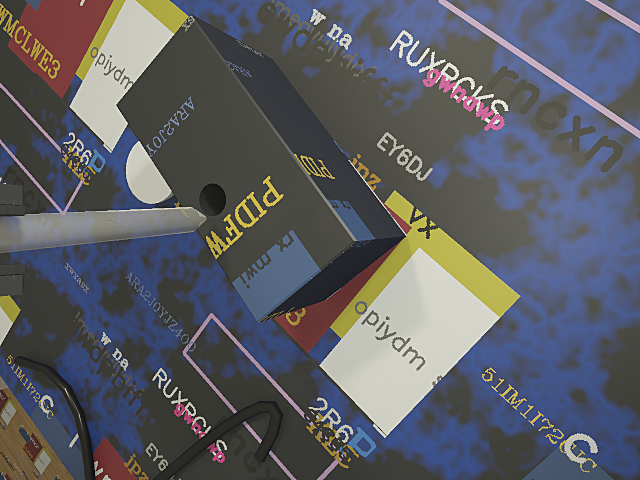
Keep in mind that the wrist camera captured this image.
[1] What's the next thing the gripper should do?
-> Swing the held object's back end 2.9 deg toward the top of the picture, pivoting on its leading end. Shift the held object 6.6 mm toward the top of the picture. Then push it straight in.
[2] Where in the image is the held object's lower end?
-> (204, 218)
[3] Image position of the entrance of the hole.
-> (212, 199)
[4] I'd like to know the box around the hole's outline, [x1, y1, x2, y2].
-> [199, 183, 226, 216]
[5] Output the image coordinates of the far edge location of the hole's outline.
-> (199, 199)
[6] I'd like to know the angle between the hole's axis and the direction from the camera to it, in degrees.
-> 36.3 deg
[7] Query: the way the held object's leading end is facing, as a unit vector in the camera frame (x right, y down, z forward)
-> [0.42, -0.09, 0.90]
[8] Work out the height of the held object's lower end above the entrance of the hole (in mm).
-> 5.3 mm
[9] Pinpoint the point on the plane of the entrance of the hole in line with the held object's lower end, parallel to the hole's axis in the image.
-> (213, 218)
